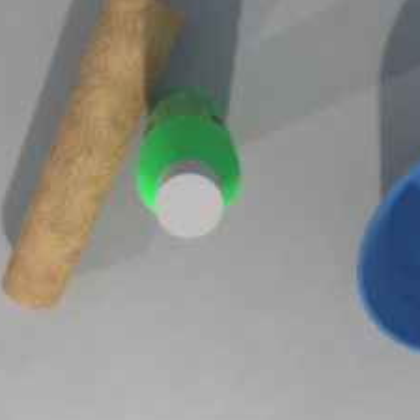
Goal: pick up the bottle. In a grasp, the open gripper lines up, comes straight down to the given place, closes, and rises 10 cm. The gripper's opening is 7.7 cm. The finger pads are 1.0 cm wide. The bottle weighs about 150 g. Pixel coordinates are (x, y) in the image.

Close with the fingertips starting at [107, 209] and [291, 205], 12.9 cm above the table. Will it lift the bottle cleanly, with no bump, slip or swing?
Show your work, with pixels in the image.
Way in: clear.
The fingers overlap it by 0.3 cm from their tips.
Width at the pads: 2.7 cm
Once gripped, the pads press on it head-on.
Weight: about 150 g
Center of mass: [187, 154], 0.2 cm horizontally from the middle of where it's gripped
The pads can hold that.
Answer: Yes
